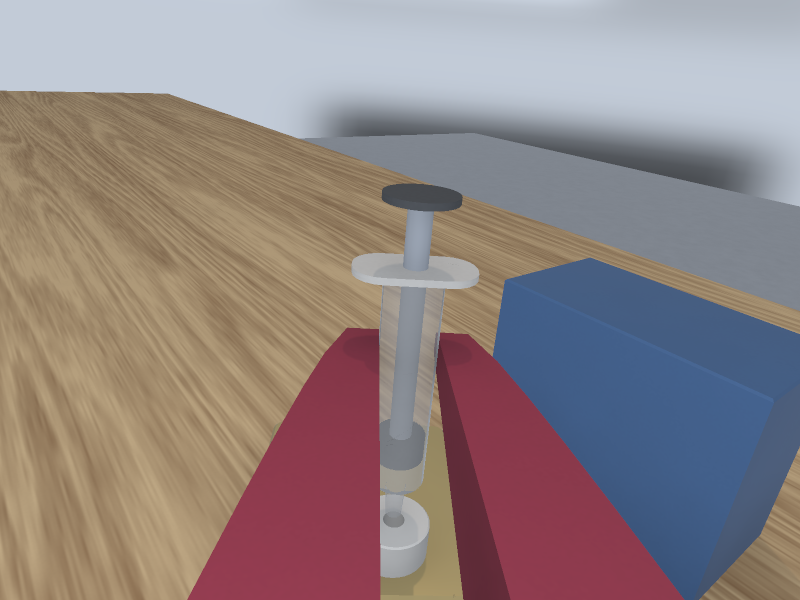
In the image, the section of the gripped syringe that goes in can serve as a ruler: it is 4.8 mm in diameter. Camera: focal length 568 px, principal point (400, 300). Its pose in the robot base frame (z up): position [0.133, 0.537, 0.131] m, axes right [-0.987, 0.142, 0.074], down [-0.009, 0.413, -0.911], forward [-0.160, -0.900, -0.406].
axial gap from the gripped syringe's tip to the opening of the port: 0.4 mm
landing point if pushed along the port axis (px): (393, 512)
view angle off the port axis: 45 deg
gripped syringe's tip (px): (393, 511)

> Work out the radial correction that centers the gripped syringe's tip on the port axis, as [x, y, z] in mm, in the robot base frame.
[0.1, 2.1, 0.0]
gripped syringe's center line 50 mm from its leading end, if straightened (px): (409, 332)

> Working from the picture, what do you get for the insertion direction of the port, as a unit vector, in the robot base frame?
[0.00, 0.00, -1.00]

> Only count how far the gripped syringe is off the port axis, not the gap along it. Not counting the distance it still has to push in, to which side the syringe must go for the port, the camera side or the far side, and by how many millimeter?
To the camera side, 2.1 mm.
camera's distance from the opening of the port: 14.9 cm
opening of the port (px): (393, 519)

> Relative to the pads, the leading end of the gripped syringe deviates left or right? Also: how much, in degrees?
0 deg
